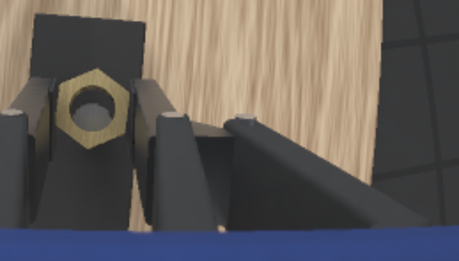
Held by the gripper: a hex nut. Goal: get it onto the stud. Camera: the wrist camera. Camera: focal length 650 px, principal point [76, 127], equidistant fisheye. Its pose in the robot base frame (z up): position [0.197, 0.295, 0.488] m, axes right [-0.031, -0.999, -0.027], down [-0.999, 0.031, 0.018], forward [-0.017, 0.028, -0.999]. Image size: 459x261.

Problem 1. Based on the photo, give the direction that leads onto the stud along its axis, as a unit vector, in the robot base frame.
[0.00, 0.00, -1.00]
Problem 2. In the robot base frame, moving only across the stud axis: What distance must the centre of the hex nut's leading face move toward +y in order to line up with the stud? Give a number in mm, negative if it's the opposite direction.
0.3
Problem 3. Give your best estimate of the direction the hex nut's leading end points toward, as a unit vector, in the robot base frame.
[-0.06, 0.00, -1.00]
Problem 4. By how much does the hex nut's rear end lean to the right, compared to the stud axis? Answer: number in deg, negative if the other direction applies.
0
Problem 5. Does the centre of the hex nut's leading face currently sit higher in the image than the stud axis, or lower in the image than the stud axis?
higher
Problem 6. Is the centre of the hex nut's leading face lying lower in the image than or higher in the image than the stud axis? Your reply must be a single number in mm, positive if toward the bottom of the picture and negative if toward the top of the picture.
-3.5
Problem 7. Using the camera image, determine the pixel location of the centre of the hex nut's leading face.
[92, 111]
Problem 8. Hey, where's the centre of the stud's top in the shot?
[92, 123]
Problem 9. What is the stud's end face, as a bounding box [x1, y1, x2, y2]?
[72, 103, 111, 142]
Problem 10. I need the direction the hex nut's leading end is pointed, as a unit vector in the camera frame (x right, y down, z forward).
[0.03, 0.04, 1.00]
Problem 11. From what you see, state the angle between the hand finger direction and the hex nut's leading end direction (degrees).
18
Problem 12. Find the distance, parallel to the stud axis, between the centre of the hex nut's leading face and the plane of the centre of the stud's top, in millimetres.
Hard to tell from nearly end-on: roughly 0 to 18 mm. A look from the side would help.
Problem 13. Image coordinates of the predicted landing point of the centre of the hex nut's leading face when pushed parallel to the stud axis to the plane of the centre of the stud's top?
[92, 111]
